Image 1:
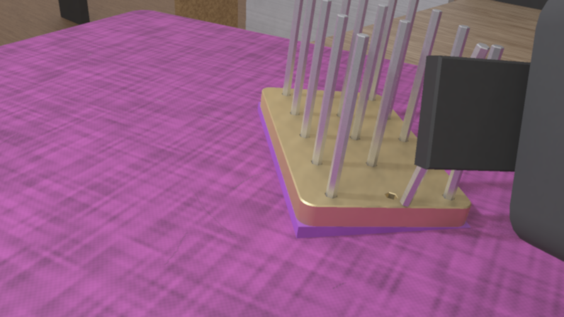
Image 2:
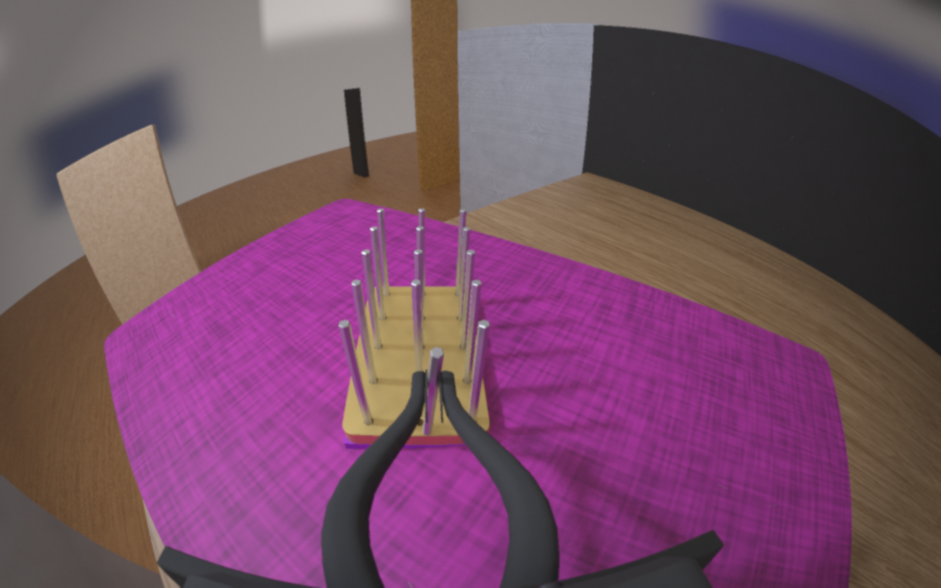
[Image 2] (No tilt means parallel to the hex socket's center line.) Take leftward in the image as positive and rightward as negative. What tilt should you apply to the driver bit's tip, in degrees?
-3°

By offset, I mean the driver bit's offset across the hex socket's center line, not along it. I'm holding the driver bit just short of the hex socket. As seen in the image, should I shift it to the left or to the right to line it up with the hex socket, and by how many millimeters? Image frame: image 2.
To the left, 3.6 mm

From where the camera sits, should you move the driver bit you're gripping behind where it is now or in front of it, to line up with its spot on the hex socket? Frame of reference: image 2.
Behind

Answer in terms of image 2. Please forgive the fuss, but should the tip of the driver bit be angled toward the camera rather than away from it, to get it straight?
Yes

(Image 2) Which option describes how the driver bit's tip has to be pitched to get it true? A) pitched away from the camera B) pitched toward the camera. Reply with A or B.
B
